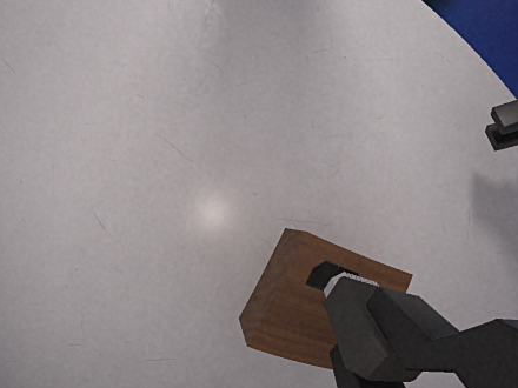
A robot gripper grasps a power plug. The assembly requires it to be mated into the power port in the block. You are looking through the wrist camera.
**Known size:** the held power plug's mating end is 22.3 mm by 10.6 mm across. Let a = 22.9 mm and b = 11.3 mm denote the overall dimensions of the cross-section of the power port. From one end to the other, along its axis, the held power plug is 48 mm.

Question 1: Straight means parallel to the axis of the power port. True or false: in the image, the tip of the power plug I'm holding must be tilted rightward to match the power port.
False
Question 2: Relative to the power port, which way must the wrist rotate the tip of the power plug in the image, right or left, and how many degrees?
Left, 10 degrees
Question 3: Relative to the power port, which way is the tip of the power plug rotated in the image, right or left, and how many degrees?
Right, 10 degrees
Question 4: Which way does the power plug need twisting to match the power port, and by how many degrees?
Clockwise, 3°
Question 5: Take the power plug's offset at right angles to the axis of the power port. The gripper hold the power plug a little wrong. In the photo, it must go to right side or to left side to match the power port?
Left side
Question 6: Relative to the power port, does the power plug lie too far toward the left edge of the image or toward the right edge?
It lies too far toward the right edge.
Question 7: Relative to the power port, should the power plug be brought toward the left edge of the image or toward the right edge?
It should be brought toward the left edge.
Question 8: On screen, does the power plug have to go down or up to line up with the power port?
Up
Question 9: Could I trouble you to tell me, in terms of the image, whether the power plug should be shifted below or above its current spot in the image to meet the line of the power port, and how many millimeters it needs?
Above, 3.0 mm
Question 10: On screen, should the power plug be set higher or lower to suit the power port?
higher
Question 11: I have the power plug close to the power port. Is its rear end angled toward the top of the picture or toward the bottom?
Bottom
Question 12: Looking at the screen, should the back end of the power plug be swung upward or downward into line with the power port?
upward
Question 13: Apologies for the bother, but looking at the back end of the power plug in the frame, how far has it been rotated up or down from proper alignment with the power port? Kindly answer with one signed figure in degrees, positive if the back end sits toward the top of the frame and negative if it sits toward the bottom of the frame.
-18°
